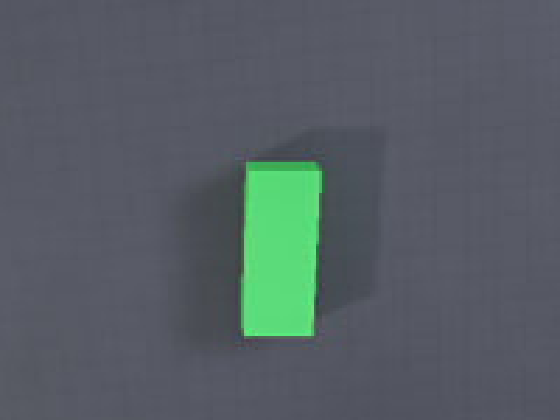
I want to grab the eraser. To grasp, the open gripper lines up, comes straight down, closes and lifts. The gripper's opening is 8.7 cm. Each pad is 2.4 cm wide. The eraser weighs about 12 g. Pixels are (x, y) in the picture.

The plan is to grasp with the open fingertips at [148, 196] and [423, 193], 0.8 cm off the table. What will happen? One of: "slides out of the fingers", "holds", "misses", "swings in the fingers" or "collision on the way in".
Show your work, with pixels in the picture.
Way in: clear.
The fingers overlap it by 0.5 cm from their tips.
Width at the pads: 2.1 cm
Once gripped, the pads press on it head-on.
Weight: about 12 g
Center of mass: [279, 249], 1.9 cm horizontally from the middle of where it's gripped
The pads can hold that.
Answer: holds
